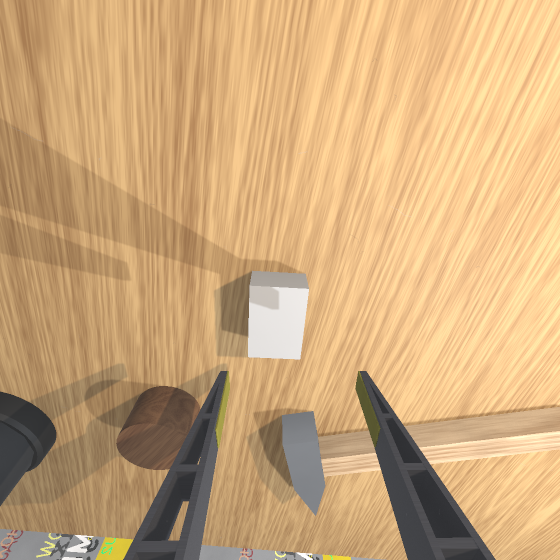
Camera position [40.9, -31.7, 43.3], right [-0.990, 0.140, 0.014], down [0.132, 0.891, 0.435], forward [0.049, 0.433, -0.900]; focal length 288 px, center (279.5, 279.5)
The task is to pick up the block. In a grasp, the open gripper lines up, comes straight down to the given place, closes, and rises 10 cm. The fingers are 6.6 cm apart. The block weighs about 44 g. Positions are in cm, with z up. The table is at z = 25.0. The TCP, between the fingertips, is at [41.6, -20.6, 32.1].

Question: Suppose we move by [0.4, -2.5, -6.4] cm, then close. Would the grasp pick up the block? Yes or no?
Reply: Yes
